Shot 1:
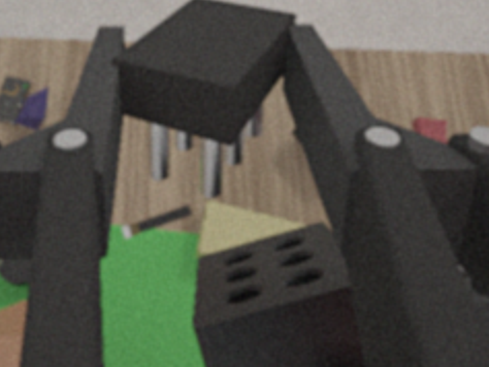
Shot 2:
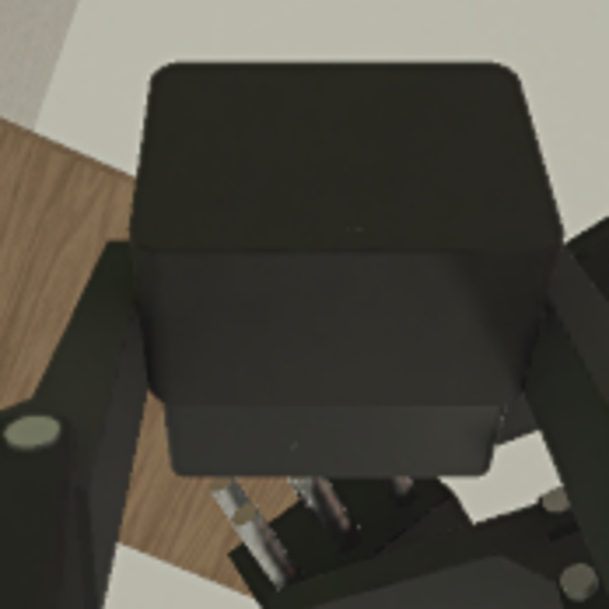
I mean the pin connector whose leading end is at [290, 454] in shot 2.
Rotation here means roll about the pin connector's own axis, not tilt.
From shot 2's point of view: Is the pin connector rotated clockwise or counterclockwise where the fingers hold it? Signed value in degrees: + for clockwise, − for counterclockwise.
-28
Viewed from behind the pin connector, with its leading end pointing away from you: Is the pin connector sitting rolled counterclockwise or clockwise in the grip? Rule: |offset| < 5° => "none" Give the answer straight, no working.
clockwise
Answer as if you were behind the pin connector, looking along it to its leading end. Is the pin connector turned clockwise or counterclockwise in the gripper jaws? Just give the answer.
clockwise
